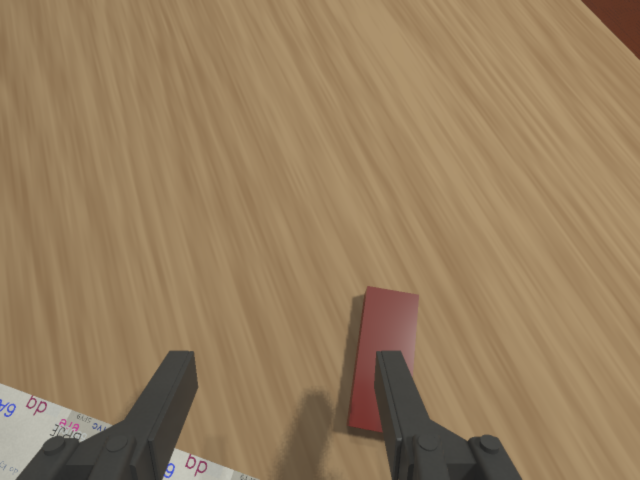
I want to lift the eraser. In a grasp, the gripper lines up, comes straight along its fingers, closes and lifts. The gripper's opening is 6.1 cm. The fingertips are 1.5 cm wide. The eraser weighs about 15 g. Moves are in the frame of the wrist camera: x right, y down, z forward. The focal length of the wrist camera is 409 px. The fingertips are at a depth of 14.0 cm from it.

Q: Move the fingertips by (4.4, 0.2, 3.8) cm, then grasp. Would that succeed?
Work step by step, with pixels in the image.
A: Open fingertips: (324, 346) and (463, 346)
Their height above the table: 1.3 cm
Way in: clear.
The fingers overlap it by 0.7 cm from their tips.
Width at the pads: 2.5 cm
Once gripped, the pads press on it about 10° from head-on.
Weight: about 15 g
Center of mass: (383, 358)
The pads can hold that.
Answer: Yes.

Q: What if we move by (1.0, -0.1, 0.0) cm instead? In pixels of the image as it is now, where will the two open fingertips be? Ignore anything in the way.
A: (226, 365) and (404, 365)

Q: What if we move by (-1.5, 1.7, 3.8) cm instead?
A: (189, 380) and (329, 380)
